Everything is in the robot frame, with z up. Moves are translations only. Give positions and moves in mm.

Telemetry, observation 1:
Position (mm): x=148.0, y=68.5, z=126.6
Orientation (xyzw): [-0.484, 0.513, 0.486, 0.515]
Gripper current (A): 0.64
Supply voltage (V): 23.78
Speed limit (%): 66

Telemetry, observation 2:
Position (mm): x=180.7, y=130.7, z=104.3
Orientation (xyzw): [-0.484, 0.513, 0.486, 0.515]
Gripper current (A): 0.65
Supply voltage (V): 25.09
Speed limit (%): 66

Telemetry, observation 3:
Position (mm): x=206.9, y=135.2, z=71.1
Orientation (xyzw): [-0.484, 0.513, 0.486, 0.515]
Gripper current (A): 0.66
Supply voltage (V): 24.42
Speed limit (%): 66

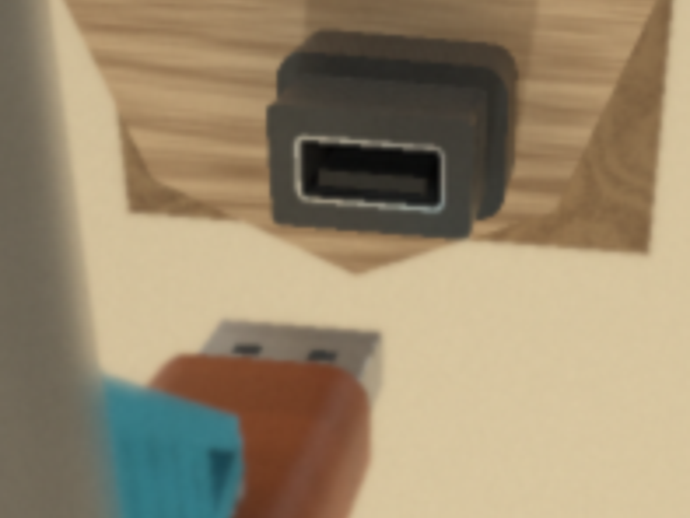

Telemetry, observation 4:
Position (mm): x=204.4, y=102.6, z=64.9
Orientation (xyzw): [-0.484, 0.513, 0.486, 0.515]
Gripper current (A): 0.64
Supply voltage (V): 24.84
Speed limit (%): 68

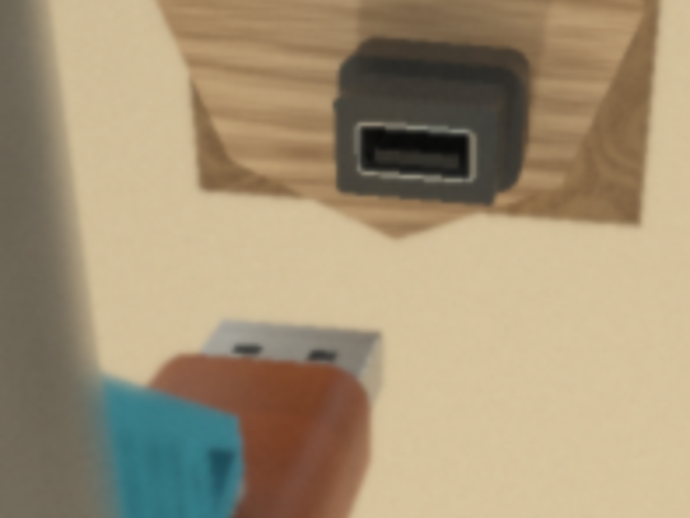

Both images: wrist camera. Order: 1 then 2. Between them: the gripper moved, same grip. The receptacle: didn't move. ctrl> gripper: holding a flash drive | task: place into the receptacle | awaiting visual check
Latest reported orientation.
[-0.484, 0.513, 0.486, 0.515]
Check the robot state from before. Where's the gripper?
x=204.4, y=102.6, z=64.9
